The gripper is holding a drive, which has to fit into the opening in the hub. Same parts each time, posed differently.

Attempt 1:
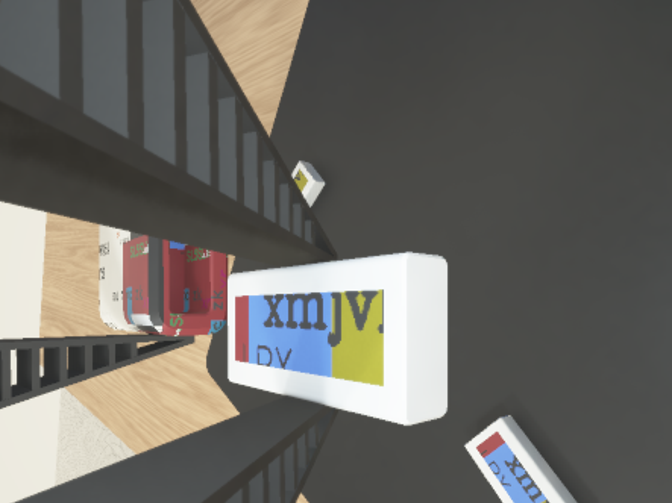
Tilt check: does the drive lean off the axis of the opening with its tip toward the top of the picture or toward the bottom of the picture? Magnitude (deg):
0 degrees

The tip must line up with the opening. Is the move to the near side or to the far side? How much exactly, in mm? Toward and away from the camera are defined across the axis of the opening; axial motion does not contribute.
near side, 4 mm

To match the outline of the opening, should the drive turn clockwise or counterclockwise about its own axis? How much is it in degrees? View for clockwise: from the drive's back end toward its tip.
0 degrees

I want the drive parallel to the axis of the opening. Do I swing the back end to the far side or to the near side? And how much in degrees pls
0 degrees

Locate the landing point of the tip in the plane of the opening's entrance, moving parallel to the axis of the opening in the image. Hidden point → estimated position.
(205, 324)

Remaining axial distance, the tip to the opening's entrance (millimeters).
28 mm

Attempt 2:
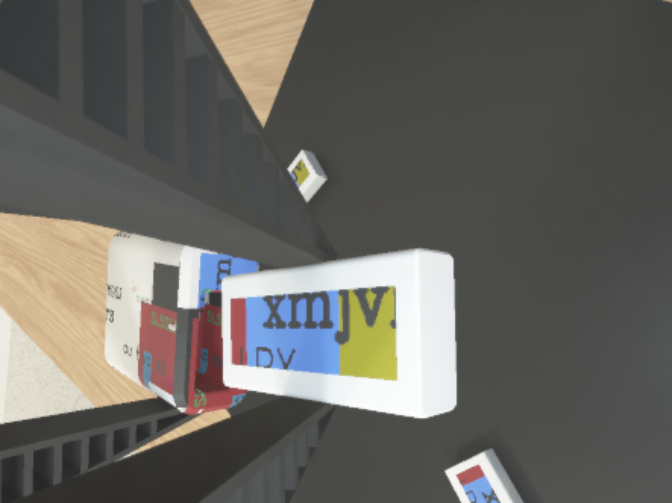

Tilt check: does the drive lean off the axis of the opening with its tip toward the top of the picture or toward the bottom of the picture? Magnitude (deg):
down, 10 degrees

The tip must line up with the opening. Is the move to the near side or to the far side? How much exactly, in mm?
far side, 4 mm

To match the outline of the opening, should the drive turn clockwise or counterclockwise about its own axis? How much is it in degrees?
counterclockwise, 1 degree

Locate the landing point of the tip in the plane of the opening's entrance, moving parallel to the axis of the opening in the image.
(215, 322)

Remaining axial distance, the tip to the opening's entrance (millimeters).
15 mm

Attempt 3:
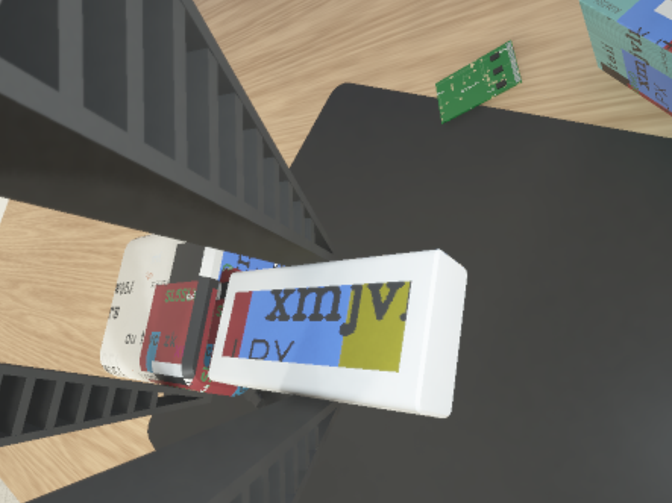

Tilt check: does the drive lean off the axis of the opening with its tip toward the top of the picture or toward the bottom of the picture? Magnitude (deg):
0 degrees

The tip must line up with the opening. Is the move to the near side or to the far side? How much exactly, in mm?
far side, 8 mm

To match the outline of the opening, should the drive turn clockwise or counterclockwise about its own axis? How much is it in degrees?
counterclockwise, 2 degrees

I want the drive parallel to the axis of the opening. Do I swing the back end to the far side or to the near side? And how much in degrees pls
0 degrees

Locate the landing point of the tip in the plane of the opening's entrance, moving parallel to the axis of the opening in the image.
(211, 328)

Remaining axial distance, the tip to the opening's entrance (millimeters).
13 mm

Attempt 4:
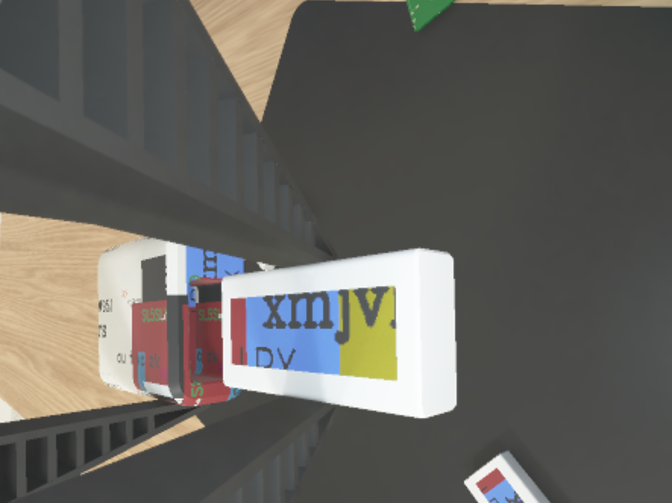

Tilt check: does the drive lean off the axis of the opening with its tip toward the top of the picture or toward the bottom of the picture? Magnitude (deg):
0 degrees

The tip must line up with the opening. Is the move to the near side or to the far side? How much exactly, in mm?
0 mm

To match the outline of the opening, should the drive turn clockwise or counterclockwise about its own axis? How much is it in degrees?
0 degrees

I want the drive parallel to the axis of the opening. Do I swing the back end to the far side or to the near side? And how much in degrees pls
0 degrees

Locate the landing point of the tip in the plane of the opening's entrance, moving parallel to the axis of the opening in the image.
(211, 330)

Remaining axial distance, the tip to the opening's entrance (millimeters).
17 mm

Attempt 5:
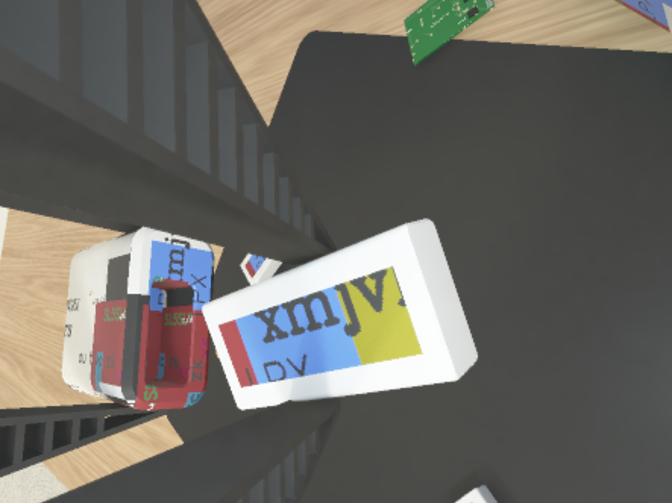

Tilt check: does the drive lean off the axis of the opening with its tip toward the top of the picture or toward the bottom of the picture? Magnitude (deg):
down, 12 degrees

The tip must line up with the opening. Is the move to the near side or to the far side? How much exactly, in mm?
near side, 9 mm

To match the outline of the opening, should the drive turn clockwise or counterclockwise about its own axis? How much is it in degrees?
clockwise, 21 degrees

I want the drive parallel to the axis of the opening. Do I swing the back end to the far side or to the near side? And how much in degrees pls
near side, 4 degrees

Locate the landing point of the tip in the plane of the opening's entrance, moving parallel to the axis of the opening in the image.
(195, 349)

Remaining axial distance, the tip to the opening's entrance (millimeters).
24 mm

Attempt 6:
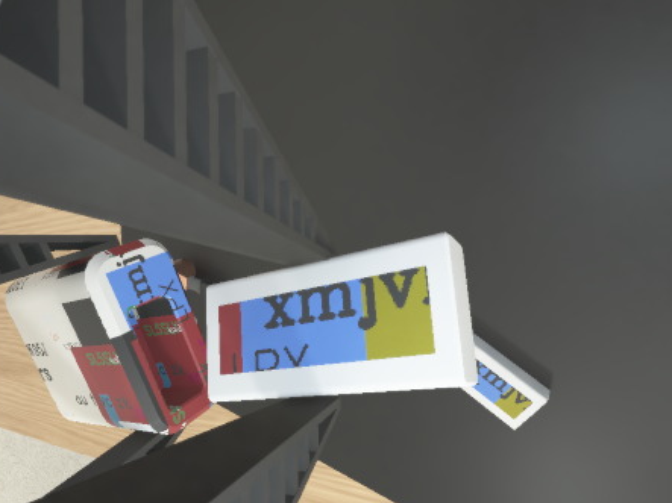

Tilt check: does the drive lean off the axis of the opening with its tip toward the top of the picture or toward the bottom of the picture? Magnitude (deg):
down, 4 degrees

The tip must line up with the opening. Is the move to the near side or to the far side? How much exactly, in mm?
near side, 3 mm

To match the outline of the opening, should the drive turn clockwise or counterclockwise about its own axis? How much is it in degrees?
counterclockwise, 29 degrees

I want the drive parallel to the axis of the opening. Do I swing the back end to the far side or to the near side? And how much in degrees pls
near side, 9 degrees

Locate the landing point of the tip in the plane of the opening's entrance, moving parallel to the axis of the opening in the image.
(179, 346)

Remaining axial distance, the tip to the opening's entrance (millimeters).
21 mm

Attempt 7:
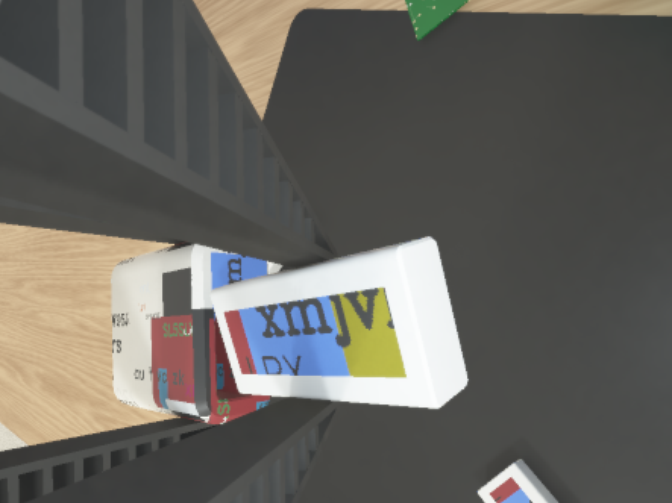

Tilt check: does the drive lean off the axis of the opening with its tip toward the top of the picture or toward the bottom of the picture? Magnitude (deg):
down, 2 degrees

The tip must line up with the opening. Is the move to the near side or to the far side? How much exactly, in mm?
far side, 3 mm

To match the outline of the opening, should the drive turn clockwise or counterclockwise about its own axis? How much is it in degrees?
clockwise, 16 degrees

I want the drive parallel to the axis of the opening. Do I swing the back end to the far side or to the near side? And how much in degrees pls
far side, 2 degrees

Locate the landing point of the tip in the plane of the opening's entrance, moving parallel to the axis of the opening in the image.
(228, 336)

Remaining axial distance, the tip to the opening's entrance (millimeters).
7 mm

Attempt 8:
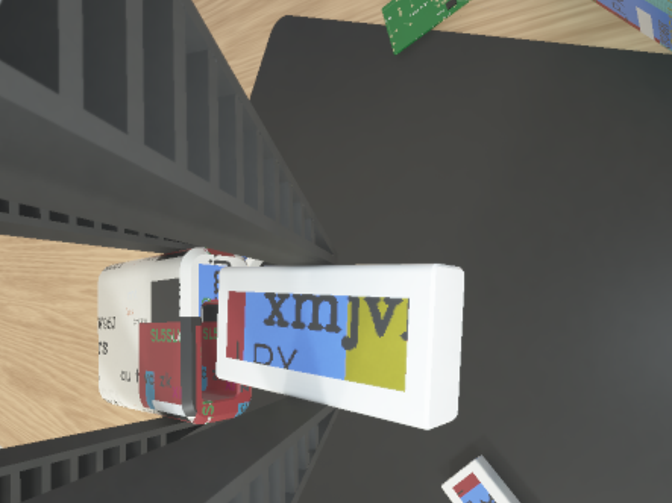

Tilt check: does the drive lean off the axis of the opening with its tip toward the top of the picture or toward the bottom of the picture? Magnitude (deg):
up, 5 degrees

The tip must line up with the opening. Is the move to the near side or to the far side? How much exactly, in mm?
far side, 10 mm

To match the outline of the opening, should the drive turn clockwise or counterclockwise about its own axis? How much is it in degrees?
0 degrees

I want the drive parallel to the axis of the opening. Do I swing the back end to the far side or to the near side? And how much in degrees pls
0 degrees

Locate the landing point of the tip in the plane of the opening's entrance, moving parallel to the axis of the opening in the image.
(197, 323)

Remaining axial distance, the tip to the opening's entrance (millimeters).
20 mm
